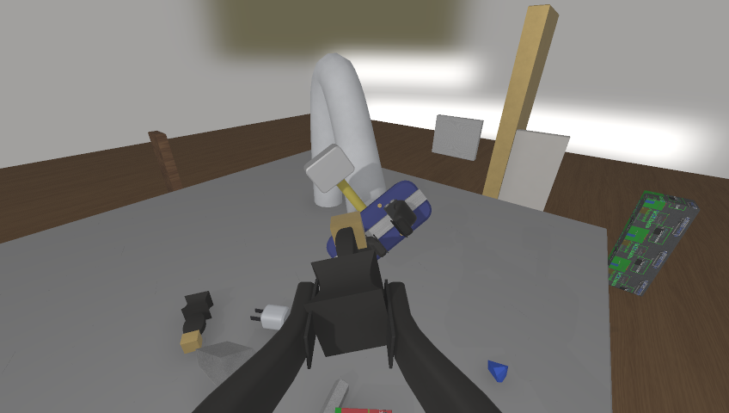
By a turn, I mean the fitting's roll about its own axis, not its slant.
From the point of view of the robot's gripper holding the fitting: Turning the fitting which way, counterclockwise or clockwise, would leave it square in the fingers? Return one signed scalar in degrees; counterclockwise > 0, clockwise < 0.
-13
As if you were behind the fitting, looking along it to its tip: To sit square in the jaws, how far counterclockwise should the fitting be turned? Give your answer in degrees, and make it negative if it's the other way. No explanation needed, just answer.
-13
